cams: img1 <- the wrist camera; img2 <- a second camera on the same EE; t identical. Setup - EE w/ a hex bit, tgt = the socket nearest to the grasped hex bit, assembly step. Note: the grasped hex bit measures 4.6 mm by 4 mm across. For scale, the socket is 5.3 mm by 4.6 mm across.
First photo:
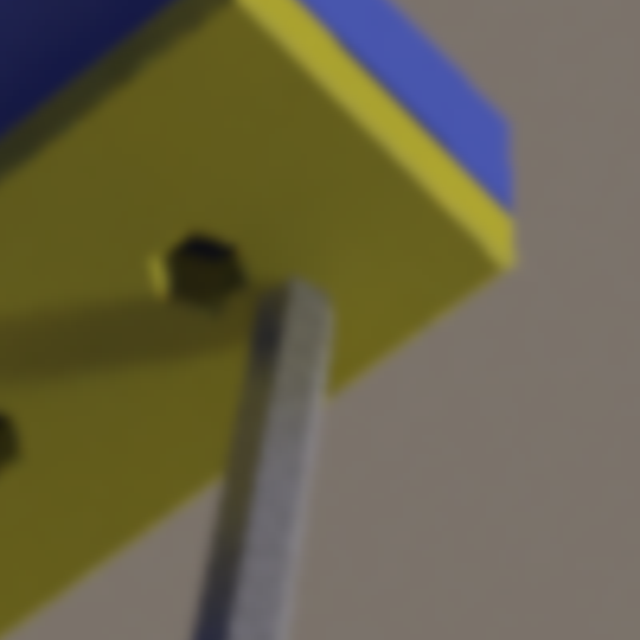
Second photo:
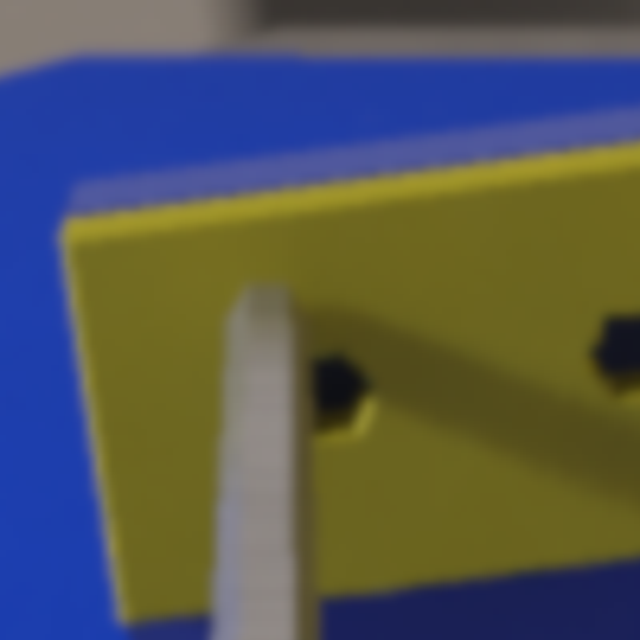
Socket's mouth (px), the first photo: (201, 274)
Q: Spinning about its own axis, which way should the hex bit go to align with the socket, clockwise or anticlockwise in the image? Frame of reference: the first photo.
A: It should go anticlockwise.
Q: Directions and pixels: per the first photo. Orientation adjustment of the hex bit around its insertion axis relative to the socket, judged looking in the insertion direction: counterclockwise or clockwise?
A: counterclockwise
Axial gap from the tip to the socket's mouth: 0 mm
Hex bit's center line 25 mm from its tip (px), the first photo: (251, 572)
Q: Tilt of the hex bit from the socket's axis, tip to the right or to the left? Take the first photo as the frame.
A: Right
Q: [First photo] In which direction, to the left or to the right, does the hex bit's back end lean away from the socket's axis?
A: Left
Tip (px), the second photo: (268, 317)
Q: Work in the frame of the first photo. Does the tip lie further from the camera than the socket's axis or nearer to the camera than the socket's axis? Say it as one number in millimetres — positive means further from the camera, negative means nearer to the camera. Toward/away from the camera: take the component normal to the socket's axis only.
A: +2
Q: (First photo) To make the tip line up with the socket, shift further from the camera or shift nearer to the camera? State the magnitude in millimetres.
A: Nearer, 2 mm
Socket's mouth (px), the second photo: (327, 397)
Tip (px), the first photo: (296, 310)
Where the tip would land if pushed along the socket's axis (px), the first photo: (296, 306)
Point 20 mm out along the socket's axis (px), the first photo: (175, 503)
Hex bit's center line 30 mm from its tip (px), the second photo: (267, 531)
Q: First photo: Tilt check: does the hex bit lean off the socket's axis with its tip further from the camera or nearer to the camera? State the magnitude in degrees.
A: Further, 5°
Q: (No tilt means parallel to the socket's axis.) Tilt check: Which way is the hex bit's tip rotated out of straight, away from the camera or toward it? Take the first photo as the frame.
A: The tip is rotated 5° away from the camera.
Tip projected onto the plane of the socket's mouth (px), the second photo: (268, 316)
